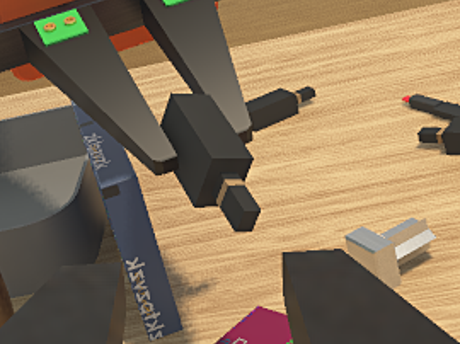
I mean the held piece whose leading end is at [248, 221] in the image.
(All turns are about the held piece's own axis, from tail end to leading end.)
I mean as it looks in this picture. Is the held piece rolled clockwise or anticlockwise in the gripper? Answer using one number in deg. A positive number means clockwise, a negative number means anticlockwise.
25
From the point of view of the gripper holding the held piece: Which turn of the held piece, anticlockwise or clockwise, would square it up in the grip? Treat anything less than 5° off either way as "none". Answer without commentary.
clockwise
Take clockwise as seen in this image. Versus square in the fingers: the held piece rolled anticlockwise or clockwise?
clockwise
